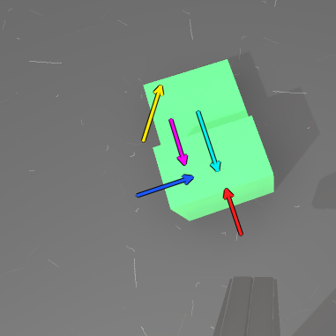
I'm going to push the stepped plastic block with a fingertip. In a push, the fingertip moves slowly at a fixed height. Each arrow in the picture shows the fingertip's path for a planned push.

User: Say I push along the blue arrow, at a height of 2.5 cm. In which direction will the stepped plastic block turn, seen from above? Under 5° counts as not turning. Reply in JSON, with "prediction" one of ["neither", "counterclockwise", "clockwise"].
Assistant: {"prediction": "counterclockwise"}
